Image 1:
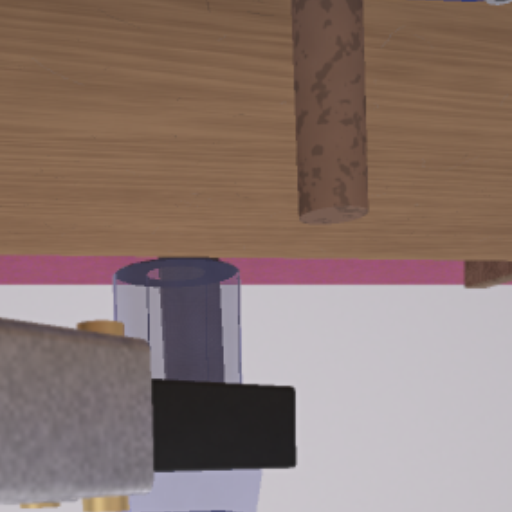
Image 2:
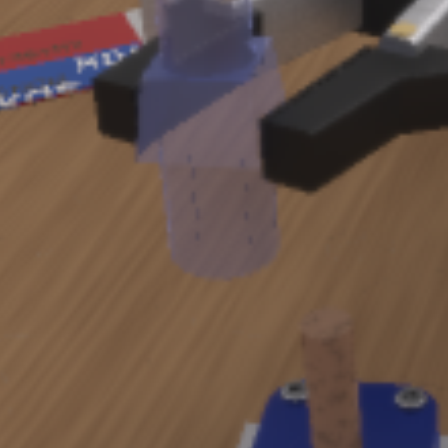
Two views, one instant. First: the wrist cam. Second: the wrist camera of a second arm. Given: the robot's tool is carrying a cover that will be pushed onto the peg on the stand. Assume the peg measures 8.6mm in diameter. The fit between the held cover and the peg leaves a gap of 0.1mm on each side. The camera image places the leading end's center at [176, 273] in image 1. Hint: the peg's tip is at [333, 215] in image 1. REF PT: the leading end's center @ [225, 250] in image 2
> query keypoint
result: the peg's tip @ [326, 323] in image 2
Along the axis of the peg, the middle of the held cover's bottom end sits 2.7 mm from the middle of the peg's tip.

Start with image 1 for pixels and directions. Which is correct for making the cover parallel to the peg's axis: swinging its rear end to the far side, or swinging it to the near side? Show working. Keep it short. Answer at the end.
If it were straight, the cover would be seen about 79° from end-on
It's seen about 77° from end-on
Its rear end leans 79 - 77 = 2° to the near side, so its leading end points to the far side
Answer: far side
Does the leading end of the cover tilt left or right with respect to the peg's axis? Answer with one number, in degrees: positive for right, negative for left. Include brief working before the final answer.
Leading end at [176, 273]
30 mm back along its center line: [181, 476]
If it were straight, that would be at [187, 475]
The difference has a component of 5.0 px left
At about 6.56 px/mm, that's 5.0 / 6.56 = 0.8 mm
Its rear end leans asin(0.8 / 30) = 2° that way, so its leading end points right
Answer: 2
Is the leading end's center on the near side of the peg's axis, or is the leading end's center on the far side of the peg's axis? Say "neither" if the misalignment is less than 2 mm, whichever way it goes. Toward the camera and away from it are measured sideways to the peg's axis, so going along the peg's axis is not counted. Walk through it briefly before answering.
Image 1: leading end at [176, 273], peg at [333, 215]
Image 2: leading end at [225, 250], peg at [326, 323]
Let g be the gap along the axis, d the offset away from image 1's camera, and s the offset to the right in image 1
s ≈ -21.6 mm
In image 1 it looks 5.5 mm out along the axis: 0.97 g + 0.23 d + 0.02 s = 5.5
In image 2 it looks -16.4 mm across the axis (right is positive): -1.0 d + 0.09 s = -16.4
Solving: g = 2.7 mm, d = 14.5 mm
Answer: far side
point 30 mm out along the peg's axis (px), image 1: [340, 453]
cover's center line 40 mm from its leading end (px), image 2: [205, 32]
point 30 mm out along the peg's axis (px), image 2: [311, 162]
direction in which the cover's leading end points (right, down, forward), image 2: [0.03, 0.82, 0.57]
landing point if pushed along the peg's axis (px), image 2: [226, 263]
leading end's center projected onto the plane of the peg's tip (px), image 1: [175, 254]
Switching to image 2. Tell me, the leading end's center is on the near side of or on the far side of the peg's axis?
far side
